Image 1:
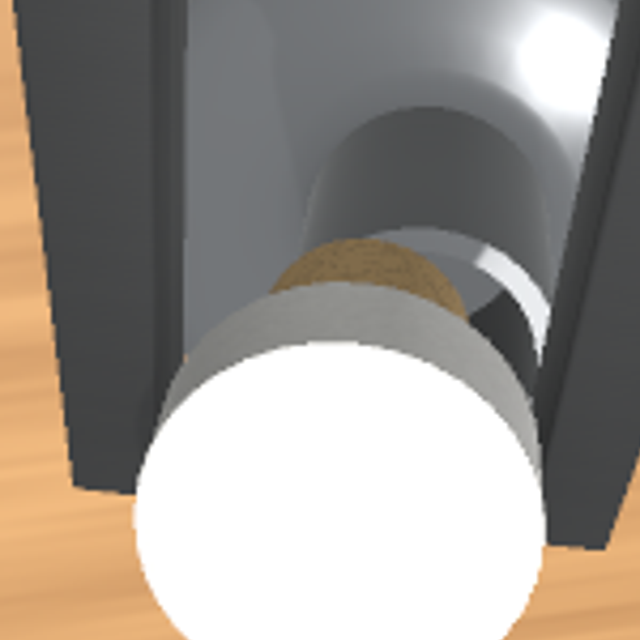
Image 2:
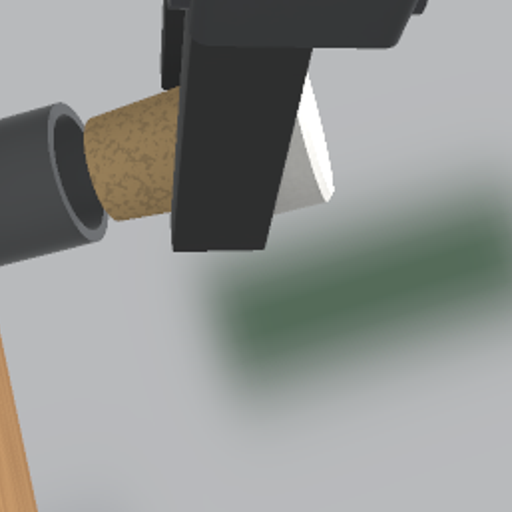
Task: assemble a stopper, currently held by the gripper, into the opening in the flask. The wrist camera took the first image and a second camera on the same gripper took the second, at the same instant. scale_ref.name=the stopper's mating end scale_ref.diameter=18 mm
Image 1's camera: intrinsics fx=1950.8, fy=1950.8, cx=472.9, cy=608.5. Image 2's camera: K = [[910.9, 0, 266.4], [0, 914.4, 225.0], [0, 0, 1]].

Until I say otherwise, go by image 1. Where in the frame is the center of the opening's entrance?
[420, 363]

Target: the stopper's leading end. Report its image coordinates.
[365, 339]

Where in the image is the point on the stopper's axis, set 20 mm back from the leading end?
[349, 456]

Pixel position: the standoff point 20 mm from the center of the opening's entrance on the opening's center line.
[413, 478]

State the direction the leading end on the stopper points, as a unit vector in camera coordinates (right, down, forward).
[0.00, -0.51, 0.86]

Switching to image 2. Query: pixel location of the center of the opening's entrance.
[79, 172]

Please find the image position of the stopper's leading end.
[106, 169]

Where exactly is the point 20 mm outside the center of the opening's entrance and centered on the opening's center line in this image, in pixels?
[201, 139]

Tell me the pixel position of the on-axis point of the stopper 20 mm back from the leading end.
[234, 135]

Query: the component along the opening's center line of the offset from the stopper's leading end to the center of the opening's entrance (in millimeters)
6

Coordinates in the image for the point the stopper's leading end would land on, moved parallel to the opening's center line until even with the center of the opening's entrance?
[68, 179]

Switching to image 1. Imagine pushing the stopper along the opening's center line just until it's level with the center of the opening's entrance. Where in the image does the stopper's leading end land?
[368, 308]

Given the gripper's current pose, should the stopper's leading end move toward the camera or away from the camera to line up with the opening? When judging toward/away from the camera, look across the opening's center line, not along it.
Away

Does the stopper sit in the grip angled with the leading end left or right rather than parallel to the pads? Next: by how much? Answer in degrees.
0°

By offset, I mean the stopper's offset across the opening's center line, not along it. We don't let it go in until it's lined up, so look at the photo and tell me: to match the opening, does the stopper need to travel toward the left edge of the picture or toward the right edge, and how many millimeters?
Toward the right edge, 4 mm

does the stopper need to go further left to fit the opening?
no

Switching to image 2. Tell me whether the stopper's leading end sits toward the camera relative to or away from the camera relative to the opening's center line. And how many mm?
6 mm toward
